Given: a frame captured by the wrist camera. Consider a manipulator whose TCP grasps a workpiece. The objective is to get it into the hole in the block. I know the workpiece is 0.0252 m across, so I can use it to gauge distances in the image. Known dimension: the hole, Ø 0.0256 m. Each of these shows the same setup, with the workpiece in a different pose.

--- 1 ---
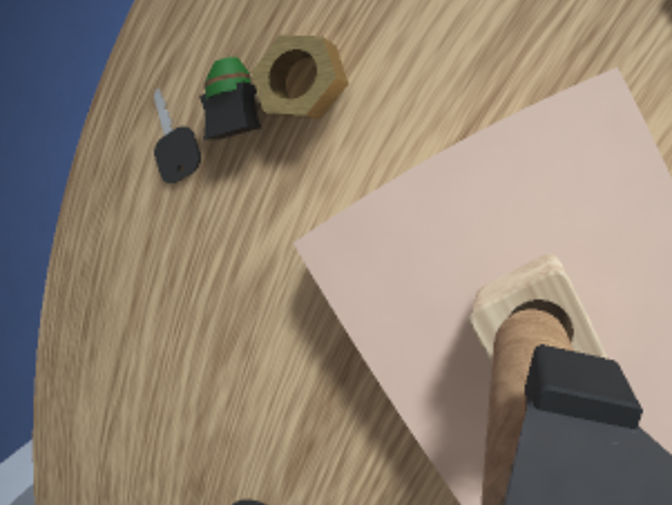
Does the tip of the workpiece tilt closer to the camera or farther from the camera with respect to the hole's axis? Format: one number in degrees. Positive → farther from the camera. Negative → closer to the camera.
3
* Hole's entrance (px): [538, 333]

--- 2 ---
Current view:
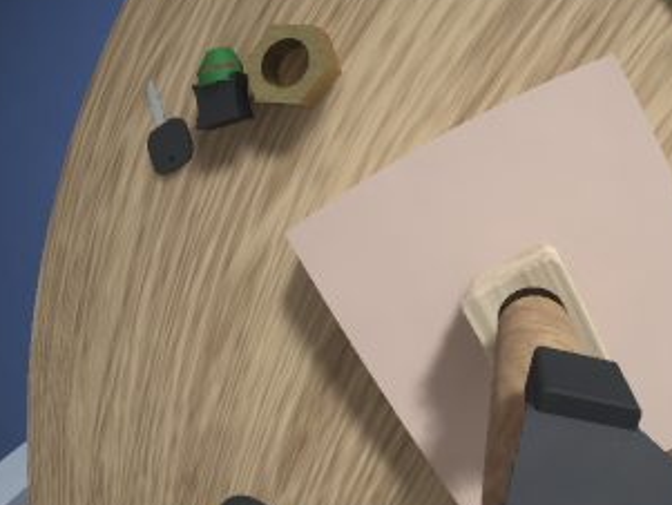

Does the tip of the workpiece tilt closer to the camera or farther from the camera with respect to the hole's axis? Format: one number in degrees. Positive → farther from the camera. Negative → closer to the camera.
0
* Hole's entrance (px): [532, 321]

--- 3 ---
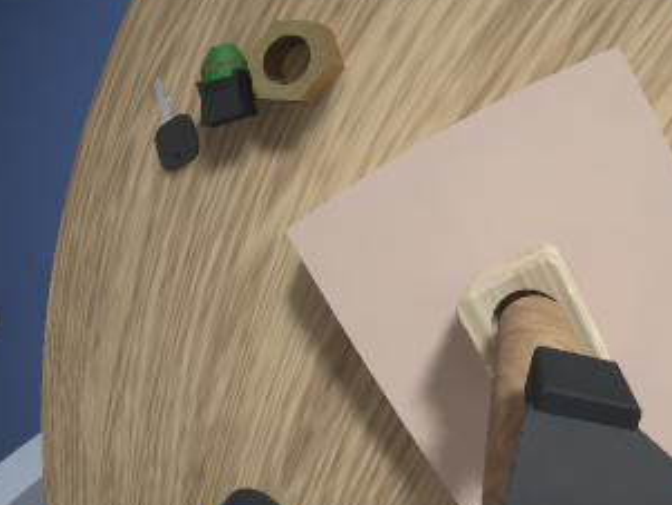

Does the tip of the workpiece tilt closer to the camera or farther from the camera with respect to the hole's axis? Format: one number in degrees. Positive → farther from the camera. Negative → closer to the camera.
1
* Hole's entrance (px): [528, 325]

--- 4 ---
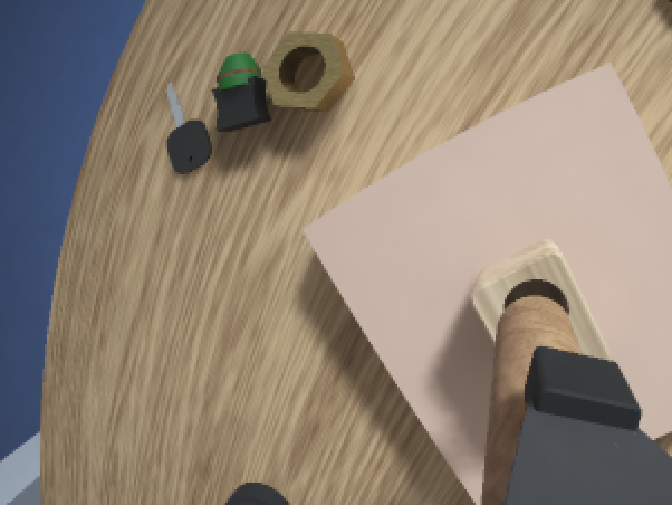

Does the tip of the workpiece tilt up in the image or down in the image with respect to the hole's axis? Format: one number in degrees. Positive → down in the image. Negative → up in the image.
0
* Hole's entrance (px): [535, 311]
